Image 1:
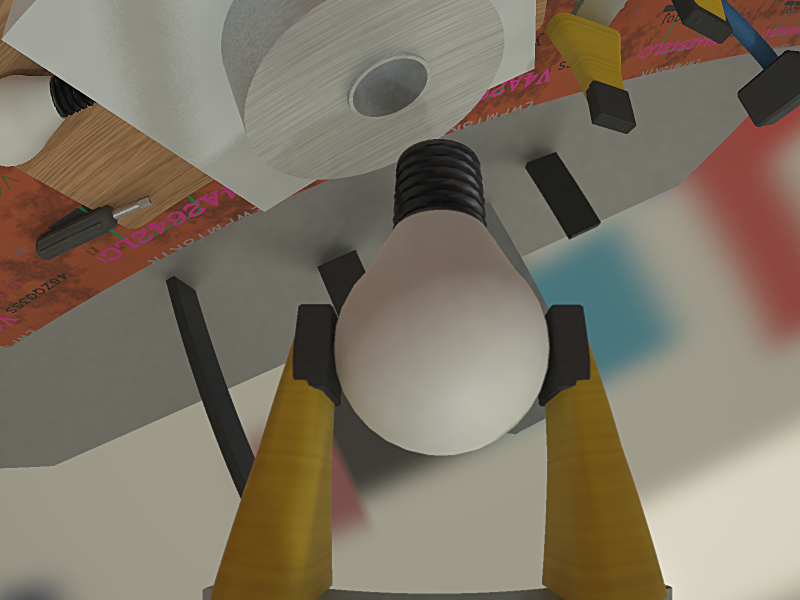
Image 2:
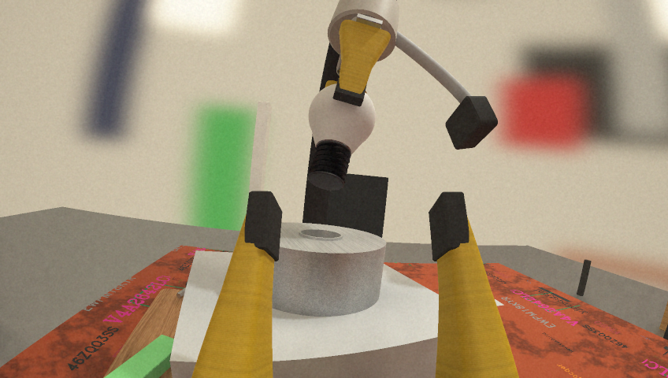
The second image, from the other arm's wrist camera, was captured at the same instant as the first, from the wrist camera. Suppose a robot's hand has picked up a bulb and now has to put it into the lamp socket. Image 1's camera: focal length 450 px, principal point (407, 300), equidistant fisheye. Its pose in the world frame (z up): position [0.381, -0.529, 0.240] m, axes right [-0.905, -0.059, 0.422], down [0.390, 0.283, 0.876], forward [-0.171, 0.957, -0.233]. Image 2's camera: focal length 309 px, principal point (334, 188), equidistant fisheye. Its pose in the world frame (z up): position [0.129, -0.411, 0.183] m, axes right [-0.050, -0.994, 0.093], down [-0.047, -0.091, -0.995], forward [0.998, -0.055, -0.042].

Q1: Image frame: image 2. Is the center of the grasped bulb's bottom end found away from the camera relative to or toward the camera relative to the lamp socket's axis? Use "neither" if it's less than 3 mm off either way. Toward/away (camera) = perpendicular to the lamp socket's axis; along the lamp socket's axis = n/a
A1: neither
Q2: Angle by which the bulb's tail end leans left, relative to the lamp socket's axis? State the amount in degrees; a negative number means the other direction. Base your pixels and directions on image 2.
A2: -8
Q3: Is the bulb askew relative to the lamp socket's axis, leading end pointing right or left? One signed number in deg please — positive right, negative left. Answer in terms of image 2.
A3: -8
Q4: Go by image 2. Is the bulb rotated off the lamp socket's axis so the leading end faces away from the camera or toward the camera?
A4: Toward
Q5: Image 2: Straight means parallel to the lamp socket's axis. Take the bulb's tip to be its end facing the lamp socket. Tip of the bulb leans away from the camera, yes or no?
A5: No
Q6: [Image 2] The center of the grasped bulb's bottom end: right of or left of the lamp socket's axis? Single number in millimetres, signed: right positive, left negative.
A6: 0.0
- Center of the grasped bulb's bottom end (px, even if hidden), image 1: (438, 166)
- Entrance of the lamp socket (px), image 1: (390, 89)
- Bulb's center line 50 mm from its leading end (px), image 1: (441, 321)
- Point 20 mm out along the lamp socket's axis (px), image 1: (416, 131)
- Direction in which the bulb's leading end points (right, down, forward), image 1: [0.02, -0.91, 0.42]
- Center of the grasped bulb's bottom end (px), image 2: (325, 182)
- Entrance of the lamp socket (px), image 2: (320, 233)
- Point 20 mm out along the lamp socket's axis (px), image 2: (323, 204)
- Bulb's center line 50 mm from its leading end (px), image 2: (340, 123)
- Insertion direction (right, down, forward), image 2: [-0.09, 0.99, 0.04]
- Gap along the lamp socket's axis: 34.7 mm
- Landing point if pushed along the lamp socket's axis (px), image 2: (320, 233)
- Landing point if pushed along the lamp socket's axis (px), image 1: (391, 89)
